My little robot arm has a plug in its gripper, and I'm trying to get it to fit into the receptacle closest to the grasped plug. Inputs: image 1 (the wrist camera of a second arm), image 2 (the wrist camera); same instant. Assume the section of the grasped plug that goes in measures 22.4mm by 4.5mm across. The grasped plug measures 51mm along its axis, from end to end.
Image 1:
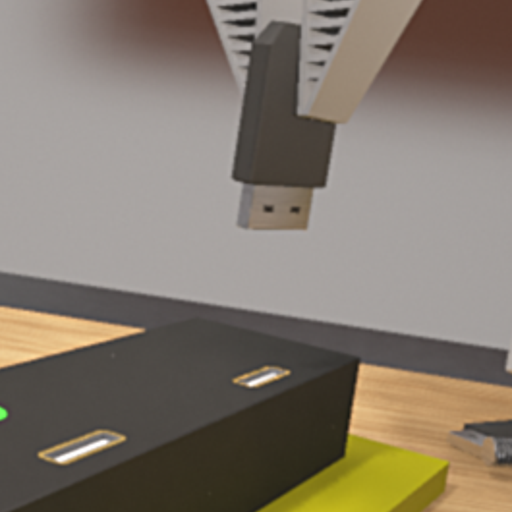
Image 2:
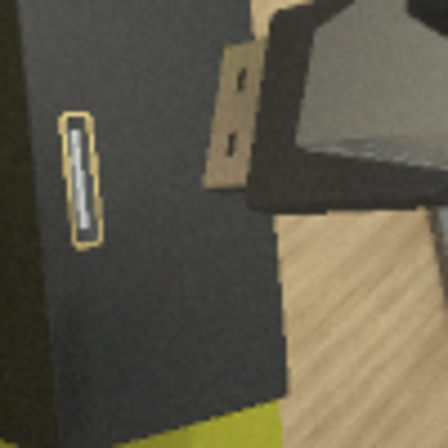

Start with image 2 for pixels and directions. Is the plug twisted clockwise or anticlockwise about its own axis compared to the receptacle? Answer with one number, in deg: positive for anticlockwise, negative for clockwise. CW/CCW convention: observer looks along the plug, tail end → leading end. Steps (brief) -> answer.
Across its leading end, its midline runs from [213, 192] to [235, 49]
Matched to the receptacle, that would run from [232, 193] to [216, 46]
So it's rolled about 20° clockwise
So: -20
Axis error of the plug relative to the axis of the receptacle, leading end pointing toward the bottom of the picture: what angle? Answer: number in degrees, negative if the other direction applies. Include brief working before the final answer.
Leading end at [224, 119]
10 mm back along its center line: [268, 113]
If it were straight, that would be at [269, 113]
The difference has a component of 0.0 px toward the top of the picture
At about 6.96 px/mm, that's 0.0 / 6.96 = 0.0 mm
Its tail end leans asin(0.0 / 10) = 0° that way
So: 0
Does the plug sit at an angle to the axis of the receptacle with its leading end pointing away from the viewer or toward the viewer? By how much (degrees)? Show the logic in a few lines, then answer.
If it were straight, the plug would be seen about 41° from end-on
It's seen about 40° from end-on
Its tail end leans 41 - 40 = 1° toward the viewer, so its leading end points away from the viewer
So: 1 deg away
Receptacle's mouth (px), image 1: [262, 376]
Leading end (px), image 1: [272, 228]
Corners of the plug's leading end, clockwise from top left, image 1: [235, 225], [295, 227], [308, 230], [247, 229]
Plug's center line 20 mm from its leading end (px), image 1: [284, 150]
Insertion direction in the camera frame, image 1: [-0.13, 0.98, 0.15]
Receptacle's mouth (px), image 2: [82, 179]
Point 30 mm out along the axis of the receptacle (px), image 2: [185, 170]
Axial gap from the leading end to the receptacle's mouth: 40.5 mm
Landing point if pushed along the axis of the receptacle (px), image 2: [79, 140]
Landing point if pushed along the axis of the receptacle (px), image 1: [249, 380]
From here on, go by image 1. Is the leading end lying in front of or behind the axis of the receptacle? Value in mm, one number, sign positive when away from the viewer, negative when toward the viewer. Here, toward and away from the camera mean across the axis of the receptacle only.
-6.4
